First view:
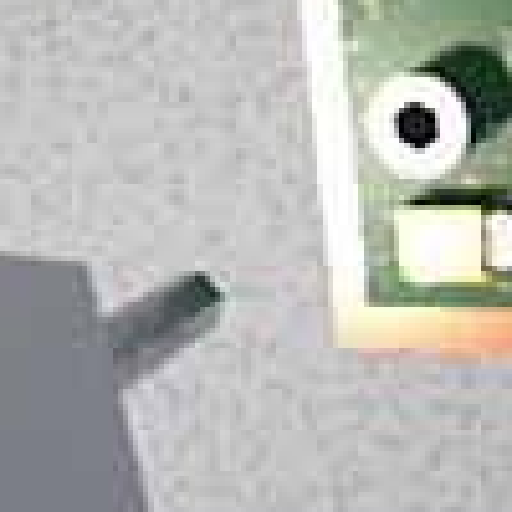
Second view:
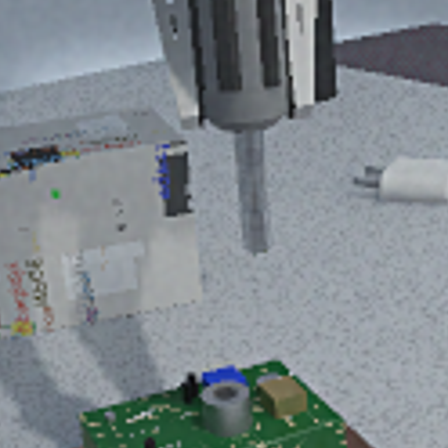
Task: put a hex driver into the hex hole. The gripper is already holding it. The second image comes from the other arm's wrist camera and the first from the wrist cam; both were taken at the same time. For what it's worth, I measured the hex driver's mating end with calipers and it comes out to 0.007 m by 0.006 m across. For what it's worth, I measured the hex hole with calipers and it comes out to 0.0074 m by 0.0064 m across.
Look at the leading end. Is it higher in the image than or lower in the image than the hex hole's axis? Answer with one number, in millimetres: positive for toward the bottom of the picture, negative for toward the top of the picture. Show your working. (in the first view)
Leading end at (197, 299), hex hole at (417, 126)
Gap along the axis ≈ 41.5 mm
Pushed straight in, it lands at (353, 195)
Its miss has a component of 79.8 px toward the bottom of the picture
Scale that way ≈ 7.72 px/mm
Offset = 79.8 / 7.72 = 10.3 mm
Answer: 10.3
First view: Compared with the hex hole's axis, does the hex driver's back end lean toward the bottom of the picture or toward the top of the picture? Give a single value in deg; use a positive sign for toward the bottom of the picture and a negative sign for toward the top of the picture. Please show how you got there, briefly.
Leading end at (197, 299)
10 mm back along its center line: (149, 331)
If it were straight, that would be at (147, 331)
The difference has a component of 0.4 px toward the top of the picture
At about 9.37 px/mm, that's 0.4 / 9.37 = 0.0 mm
Its back end leans asin(0.0 / 10) = 0° that way
Answer: 0
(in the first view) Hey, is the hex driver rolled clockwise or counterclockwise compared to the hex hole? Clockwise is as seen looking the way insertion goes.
Clockwise
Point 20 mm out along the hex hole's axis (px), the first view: (355, 165)
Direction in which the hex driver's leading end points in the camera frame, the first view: [0.60, -0.16, 0.79]
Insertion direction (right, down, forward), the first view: [0.61, -0.17, 0.77]
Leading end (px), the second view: (258, 249)
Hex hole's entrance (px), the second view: (225, 393)
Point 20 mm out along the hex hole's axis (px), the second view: (217, 324)
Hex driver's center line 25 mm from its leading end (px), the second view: (249, 147)
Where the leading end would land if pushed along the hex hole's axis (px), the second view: (271, 400)
